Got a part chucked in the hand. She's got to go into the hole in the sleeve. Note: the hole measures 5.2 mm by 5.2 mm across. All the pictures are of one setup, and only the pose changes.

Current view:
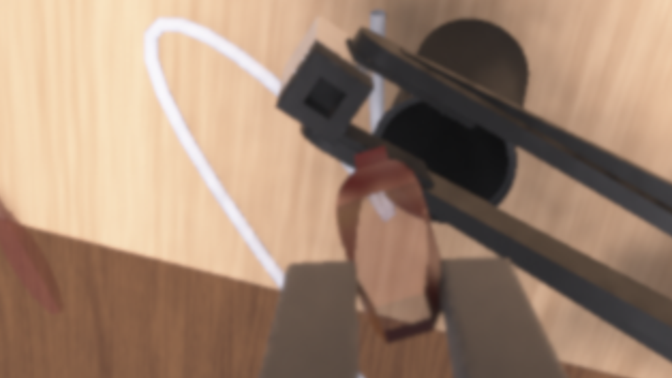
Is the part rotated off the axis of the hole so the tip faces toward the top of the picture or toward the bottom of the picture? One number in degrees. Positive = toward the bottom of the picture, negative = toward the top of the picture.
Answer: +2
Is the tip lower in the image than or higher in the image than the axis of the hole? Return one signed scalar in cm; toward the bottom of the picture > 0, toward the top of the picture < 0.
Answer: +0.6
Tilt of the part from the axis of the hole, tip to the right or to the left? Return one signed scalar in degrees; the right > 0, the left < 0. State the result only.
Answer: -1
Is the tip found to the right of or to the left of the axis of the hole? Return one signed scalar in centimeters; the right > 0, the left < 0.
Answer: +0.7
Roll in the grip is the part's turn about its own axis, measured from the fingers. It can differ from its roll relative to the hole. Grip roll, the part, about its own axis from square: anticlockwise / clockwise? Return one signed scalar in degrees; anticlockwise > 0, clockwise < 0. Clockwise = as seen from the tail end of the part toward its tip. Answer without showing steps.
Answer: +16
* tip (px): (373, 165)
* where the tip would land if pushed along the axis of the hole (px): (371, 136)
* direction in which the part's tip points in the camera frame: [-0.03, -0.35, 0.94]

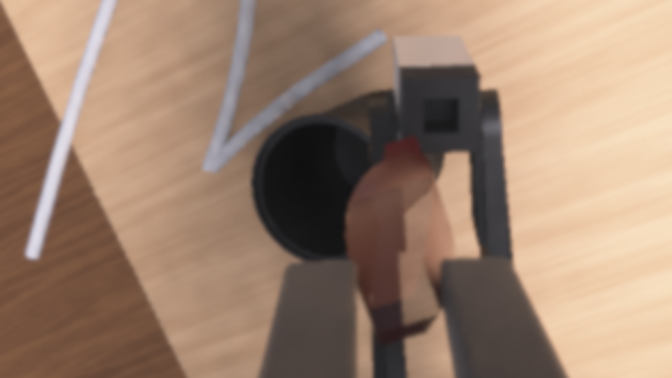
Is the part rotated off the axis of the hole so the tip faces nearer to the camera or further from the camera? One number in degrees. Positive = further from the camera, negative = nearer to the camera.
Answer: +1
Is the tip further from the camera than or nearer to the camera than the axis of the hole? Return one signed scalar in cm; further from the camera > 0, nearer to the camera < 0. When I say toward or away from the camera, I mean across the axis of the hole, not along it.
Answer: +0.4
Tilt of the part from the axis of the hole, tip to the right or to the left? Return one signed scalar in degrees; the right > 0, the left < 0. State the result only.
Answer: +3
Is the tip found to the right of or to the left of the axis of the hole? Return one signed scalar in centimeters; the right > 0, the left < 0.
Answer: -0.6
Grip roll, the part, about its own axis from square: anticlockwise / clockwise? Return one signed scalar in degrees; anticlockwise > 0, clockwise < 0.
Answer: +18
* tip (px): (405, 154)
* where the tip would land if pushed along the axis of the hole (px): (405, 153)
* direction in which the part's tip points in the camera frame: [0.06, -0.38, 0.92]

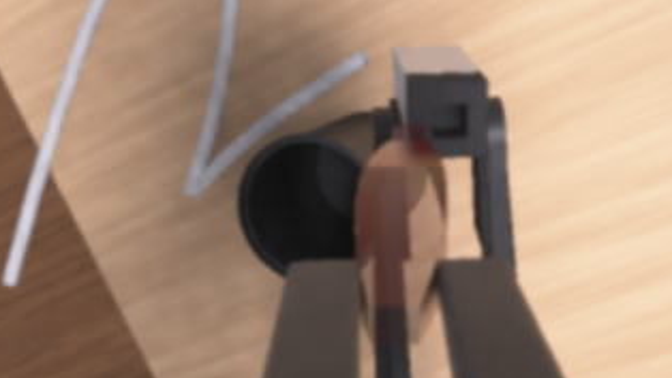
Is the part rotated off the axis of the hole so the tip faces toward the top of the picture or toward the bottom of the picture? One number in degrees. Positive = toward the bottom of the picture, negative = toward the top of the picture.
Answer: -4
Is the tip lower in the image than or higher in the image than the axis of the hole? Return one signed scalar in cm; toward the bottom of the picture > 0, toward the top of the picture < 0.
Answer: +0.2
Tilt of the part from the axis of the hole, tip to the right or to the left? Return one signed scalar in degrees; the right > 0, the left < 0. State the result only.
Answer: +6
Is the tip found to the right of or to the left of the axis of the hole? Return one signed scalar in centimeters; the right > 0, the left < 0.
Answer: -0.6
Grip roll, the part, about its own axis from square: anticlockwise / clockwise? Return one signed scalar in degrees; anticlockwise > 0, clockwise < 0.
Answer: 0
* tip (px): (410, 138)
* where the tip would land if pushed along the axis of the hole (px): (409, 138)
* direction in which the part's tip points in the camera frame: [0.07, -0.42, 0.90]

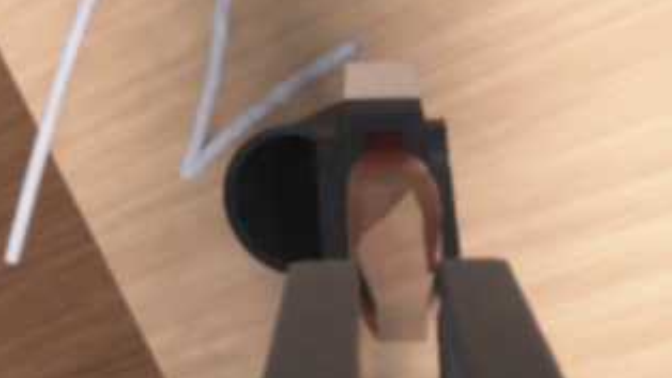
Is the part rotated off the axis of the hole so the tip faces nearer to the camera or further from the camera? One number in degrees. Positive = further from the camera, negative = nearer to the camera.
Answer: 0
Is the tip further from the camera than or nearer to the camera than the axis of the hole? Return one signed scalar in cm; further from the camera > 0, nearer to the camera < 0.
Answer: 0.0
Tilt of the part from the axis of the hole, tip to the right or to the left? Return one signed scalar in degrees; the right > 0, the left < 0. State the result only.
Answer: 0
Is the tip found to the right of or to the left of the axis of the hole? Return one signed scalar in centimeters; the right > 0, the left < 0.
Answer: 0.0
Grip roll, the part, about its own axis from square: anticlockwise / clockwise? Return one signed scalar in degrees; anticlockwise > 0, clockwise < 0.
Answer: 0
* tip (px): (384, 149)
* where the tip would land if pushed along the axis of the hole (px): (384, 149)
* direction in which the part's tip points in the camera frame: [0.00, -0.39, 0.92]

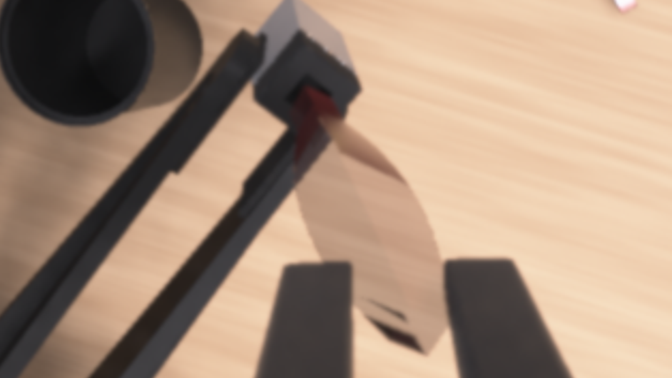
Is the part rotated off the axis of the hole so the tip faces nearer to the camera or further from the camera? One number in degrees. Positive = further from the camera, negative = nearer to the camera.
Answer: -5
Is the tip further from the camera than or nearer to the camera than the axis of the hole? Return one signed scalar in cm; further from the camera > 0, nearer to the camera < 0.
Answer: 0.0
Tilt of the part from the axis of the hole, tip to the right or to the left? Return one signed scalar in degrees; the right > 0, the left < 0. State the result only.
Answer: -5
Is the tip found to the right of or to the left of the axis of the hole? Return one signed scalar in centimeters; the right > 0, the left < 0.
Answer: 0.0
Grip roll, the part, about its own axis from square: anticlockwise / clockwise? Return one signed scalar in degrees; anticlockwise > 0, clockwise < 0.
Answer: -33
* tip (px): (310, 105)
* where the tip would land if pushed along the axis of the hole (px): (308, 97)
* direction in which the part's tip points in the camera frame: [-0.21, -0.50, 0.84]

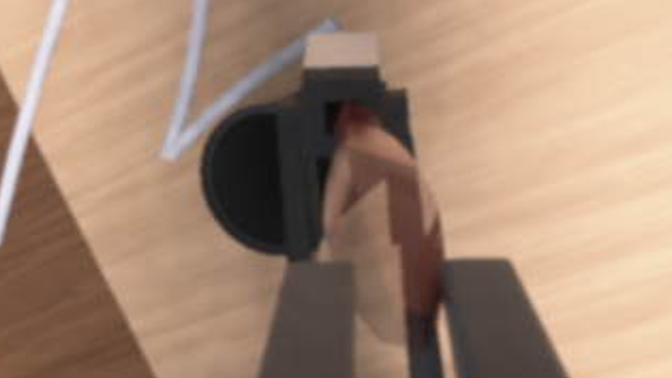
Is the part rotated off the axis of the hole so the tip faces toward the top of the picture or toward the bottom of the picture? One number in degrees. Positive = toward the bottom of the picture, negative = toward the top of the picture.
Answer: -5
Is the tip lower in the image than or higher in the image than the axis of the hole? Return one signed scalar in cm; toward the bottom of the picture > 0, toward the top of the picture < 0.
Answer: 0.0
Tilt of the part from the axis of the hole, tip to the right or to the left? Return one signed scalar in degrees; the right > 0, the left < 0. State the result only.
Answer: -5
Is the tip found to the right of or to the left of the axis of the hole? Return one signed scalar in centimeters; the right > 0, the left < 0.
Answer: +0.2
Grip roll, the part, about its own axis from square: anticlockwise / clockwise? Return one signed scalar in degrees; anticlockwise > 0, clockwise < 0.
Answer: -22
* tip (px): (355, 119)
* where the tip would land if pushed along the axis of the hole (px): (355, 118)
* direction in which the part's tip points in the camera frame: [-0.08, -0.47, 0.88]

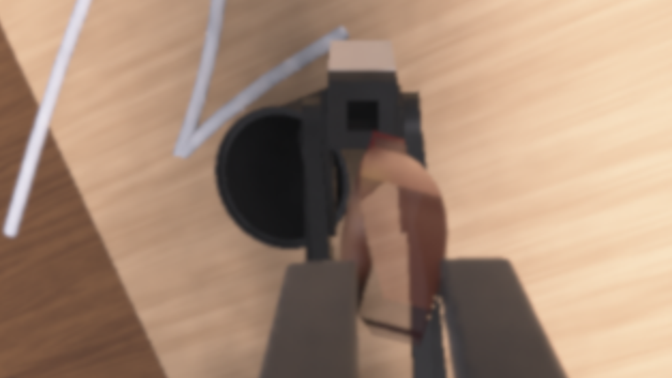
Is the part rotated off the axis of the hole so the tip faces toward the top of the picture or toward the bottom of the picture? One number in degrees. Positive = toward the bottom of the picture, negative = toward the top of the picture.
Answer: 0
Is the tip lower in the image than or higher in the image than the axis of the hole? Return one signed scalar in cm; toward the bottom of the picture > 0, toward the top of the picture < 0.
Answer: 0.0
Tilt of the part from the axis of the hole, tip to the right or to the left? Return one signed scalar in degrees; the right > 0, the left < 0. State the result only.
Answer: 0
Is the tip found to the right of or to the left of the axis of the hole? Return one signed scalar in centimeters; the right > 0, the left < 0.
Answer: +0.3
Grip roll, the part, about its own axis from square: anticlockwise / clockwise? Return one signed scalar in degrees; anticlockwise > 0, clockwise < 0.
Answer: -17
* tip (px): (384, 149)
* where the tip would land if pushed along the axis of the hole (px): (381, 115)
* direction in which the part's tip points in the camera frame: [0.00, -0.39, 0.92]

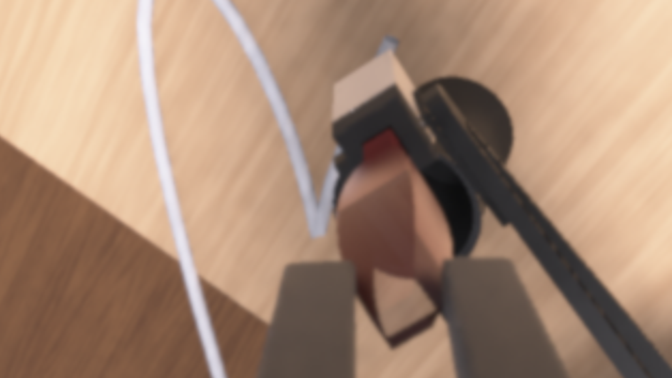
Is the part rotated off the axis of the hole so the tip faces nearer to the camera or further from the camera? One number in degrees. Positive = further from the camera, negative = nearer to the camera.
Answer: 0
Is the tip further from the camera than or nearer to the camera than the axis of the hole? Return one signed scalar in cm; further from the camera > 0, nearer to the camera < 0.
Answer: 0.0
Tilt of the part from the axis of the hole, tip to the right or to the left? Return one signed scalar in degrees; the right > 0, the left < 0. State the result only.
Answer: 0
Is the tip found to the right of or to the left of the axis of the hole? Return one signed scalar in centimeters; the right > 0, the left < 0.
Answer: 0.0
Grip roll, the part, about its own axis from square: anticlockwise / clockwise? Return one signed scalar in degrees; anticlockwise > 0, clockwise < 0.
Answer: +31
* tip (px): (385, 149)
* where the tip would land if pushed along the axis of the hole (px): (385, 148)
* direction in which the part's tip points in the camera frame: [0.00, -0.39, 0.92]
